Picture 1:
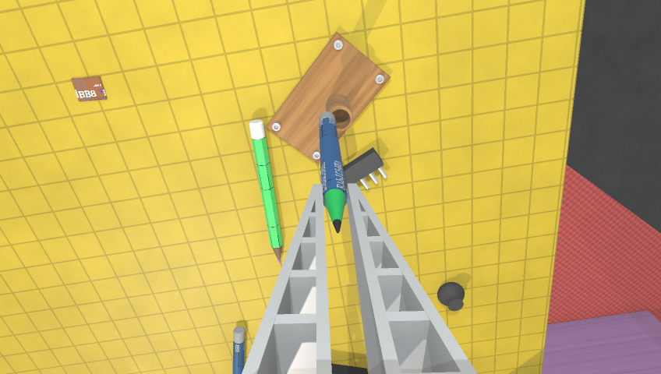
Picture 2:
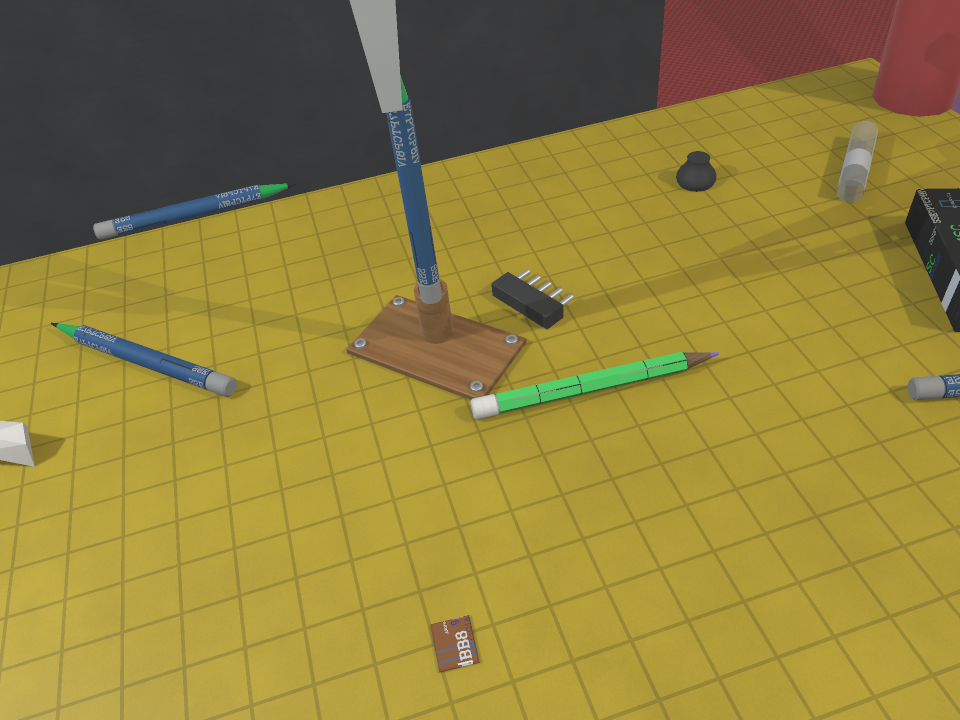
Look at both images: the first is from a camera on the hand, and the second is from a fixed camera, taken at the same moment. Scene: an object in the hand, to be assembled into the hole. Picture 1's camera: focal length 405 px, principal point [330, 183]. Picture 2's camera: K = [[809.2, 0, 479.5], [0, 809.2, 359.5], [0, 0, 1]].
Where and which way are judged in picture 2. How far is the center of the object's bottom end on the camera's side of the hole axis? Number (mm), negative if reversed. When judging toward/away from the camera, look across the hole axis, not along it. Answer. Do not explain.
8.2
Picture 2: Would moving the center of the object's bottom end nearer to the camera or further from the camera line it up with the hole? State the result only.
Further
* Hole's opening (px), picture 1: [340, 119]
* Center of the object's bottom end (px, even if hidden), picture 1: [326, 119]
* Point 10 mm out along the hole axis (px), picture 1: [341, 124]
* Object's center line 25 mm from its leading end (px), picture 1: [328, 132]
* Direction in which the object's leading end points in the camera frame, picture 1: [-0.04, -0.44, 0.90]
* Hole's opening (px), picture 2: [430, 288]
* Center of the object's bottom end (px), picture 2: [431, 298]
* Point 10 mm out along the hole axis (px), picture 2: [427, 272]
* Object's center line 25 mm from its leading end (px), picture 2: [424, 257]
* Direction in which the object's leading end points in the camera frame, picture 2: [0.09, 0.70, 0.71]
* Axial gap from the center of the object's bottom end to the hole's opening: 0.2 mm
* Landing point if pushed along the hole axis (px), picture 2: [431, 298]
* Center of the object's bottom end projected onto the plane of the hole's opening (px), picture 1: [326, 119]
